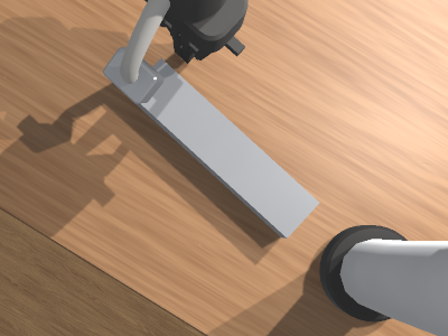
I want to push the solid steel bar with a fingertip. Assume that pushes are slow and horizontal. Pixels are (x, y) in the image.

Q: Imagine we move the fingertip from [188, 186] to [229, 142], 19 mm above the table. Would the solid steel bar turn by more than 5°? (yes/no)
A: no
